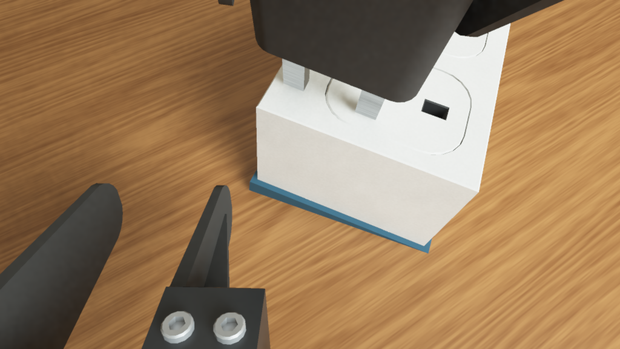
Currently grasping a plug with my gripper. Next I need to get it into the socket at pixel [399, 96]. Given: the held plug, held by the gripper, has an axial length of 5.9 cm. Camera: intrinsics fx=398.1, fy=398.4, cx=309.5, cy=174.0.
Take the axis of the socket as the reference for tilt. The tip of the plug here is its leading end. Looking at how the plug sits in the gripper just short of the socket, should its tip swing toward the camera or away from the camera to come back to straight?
Its tip should swing 13° toward the camera.
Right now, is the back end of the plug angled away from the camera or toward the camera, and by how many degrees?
Toward the camera, 13 degrees
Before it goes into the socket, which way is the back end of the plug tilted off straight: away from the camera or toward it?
The back end is tilted 13° toward the camera.
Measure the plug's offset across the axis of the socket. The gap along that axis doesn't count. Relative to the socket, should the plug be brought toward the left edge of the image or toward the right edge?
It should be brought toward the right edge.
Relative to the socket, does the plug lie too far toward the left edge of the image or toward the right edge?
It lies too far toward the left edge.
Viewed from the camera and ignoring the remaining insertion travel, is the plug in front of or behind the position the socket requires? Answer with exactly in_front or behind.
in_front
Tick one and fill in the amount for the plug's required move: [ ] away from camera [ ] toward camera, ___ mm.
Away from camera, 9 mm
